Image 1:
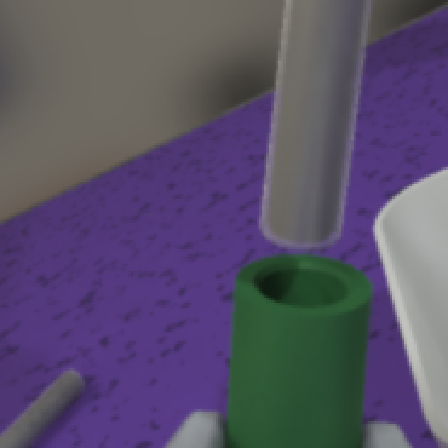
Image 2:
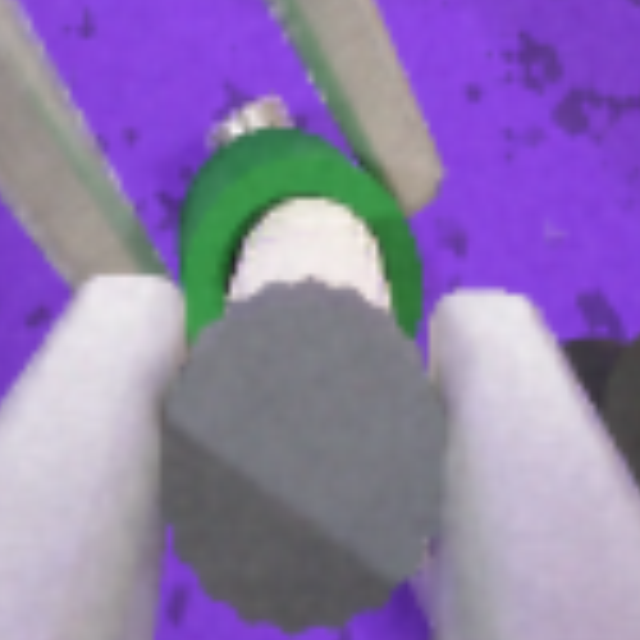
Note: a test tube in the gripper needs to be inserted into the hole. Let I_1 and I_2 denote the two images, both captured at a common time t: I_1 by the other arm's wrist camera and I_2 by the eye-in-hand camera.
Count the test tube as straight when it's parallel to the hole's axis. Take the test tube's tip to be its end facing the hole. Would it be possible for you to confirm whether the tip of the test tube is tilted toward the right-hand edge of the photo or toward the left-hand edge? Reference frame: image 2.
It is tilted toward the right-hand edge.
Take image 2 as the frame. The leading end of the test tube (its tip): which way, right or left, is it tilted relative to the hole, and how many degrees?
Right, 4°
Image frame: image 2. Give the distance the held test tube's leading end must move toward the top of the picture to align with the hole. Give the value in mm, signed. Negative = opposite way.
-1.9
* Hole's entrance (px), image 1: (303, 282)
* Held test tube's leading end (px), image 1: (299, 234)
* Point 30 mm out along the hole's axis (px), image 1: (315, 96)
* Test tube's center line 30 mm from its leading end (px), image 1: (323, 45)
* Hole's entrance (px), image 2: (303, 289)
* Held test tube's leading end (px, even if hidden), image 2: (310, 277)
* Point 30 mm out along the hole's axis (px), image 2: (327, 337)
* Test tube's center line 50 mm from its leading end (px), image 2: (306, 367)
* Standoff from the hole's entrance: 8.6 mm
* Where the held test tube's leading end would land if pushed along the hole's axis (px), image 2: (304, 265)
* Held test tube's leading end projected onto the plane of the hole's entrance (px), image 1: (296, 287)
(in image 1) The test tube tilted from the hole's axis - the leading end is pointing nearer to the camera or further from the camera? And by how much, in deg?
Further, 2°
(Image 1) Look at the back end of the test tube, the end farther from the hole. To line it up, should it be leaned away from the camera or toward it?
Away
